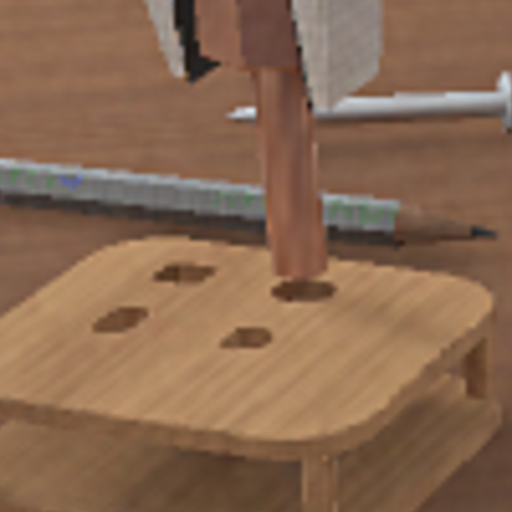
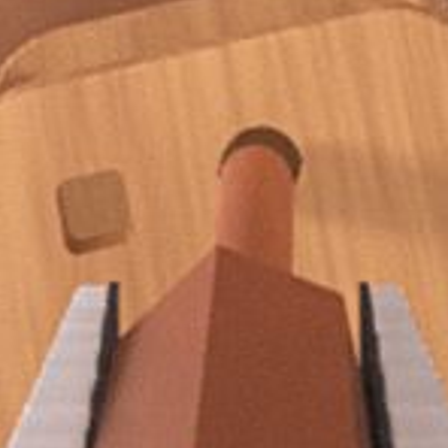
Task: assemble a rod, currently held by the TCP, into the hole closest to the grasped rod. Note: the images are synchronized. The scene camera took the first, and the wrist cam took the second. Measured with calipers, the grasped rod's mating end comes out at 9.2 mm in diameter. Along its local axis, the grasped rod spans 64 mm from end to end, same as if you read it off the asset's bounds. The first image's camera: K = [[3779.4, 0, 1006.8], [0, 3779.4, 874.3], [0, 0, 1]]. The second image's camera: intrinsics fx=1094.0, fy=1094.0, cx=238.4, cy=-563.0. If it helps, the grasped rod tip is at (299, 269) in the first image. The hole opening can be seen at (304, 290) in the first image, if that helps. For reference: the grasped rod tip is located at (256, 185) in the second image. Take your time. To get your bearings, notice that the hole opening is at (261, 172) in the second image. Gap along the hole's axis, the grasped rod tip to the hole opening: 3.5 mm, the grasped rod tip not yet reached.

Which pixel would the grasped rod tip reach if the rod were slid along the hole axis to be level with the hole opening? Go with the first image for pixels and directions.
(301, 289)
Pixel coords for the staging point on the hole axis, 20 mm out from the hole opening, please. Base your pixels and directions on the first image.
(297, 174)
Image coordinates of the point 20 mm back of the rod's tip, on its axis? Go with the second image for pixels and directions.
(250, 281)
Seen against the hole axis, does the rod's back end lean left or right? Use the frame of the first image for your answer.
left
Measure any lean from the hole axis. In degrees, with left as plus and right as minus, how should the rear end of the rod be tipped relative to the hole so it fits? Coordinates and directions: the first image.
-2°
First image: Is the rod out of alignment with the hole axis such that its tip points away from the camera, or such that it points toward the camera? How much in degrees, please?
2 deg toward
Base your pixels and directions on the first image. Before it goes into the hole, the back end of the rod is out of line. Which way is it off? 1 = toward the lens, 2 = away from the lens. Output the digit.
2
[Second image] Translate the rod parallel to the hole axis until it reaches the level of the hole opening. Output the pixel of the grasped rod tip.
(255, 171)
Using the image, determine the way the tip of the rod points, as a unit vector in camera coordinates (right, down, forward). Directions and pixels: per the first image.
[0.01, 0.88, 0.47]
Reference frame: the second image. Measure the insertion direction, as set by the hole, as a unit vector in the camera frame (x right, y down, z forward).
[0.00, 0.17, 0.99]
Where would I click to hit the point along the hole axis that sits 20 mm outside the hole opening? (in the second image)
(265, 263)
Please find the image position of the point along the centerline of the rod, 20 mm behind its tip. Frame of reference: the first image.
(288, 151)
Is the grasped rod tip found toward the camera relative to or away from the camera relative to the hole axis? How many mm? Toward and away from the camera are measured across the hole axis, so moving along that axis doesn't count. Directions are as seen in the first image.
0.5 mm away
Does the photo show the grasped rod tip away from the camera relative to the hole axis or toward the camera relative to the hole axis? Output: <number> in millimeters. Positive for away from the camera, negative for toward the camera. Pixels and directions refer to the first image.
0.5
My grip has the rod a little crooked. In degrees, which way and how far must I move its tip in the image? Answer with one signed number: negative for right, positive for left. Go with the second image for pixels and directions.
3°
